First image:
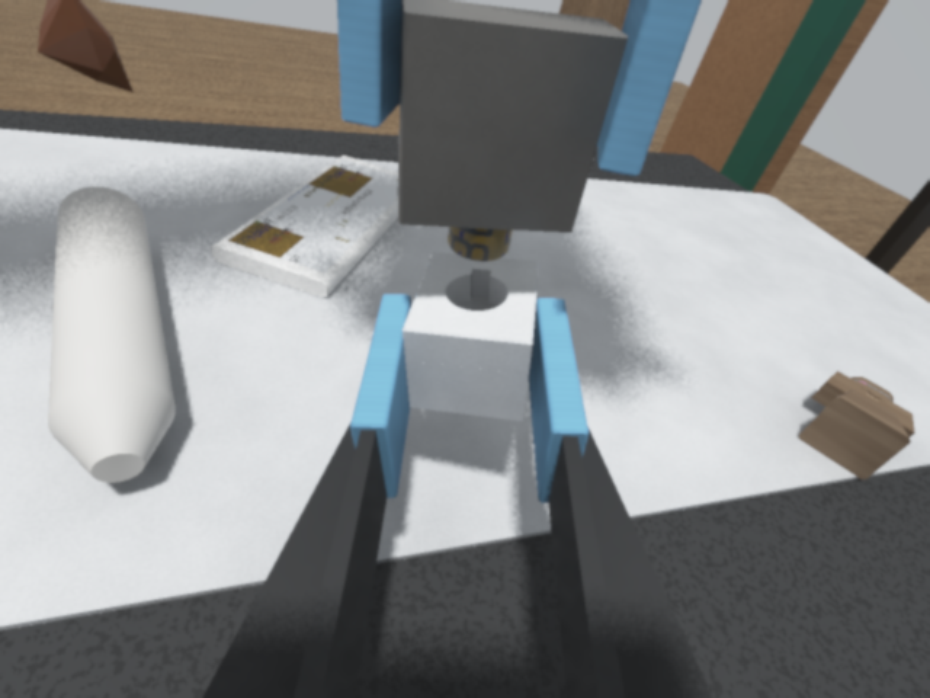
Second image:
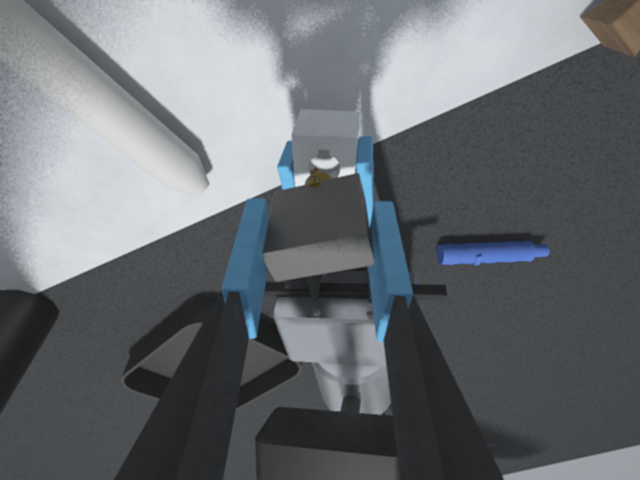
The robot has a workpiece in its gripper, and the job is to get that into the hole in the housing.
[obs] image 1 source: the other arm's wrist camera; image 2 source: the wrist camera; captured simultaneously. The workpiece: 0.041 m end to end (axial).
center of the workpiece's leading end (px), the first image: (478, 244)
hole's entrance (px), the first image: (476, 291)
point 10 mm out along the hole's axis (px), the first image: (477, 253)
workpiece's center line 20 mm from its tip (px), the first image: (492, 150)
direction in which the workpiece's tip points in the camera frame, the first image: [-0.12, 0.74, 0.66]
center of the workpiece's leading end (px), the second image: (320, 185)
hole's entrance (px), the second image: (324, 168)
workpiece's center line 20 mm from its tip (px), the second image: (319, 216)
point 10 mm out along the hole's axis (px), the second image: (321, 181)
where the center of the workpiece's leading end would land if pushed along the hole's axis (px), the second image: (324, 168)
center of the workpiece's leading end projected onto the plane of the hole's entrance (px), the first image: (476, 292)
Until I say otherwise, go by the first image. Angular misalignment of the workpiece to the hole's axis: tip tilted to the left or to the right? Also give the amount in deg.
left, 6°
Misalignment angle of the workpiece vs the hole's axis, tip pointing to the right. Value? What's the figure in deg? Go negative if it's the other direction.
-6
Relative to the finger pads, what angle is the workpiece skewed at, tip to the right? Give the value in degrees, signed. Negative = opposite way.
0
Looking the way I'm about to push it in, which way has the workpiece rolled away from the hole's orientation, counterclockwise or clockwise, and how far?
Counterclockwise, 15°.
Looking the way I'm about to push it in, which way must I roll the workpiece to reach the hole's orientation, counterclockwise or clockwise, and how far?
Clockwise, 15°.
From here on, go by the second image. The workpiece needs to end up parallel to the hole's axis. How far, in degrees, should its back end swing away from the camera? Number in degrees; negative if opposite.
1
